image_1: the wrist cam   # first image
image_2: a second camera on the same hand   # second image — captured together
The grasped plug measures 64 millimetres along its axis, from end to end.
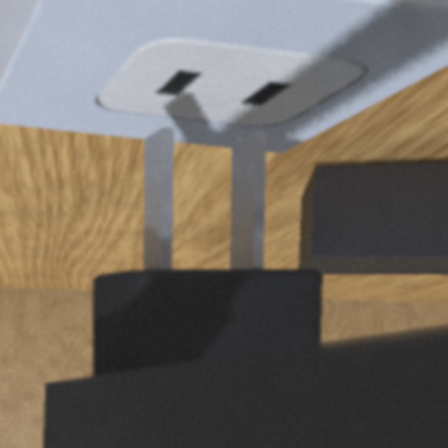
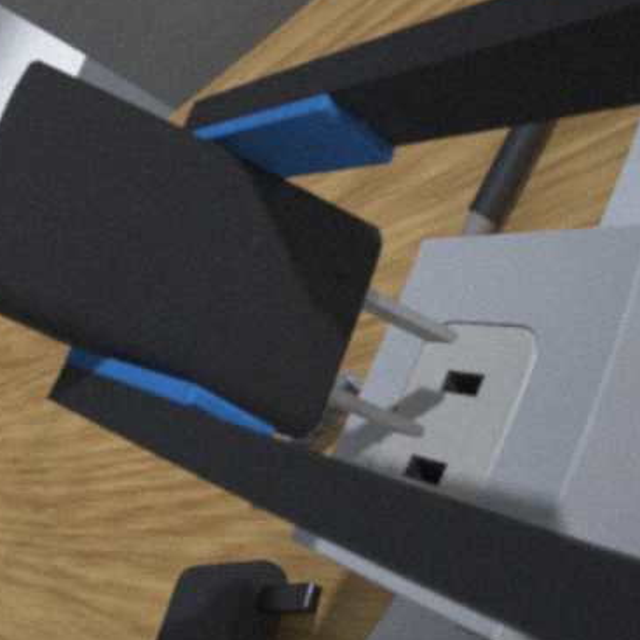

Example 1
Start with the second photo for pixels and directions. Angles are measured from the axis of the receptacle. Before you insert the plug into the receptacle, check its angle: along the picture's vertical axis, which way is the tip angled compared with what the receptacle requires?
Up
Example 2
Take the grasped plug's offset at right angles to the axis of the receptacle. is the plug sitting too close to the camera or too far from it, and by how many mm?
too close to the camera, 1 mm
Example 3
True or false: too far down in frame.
False
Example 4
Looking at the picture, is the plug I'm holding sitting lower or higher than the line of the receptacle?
higher
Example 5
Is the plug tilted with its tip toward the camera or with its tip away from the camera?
It's tilted 4° with its tip toward the camera.
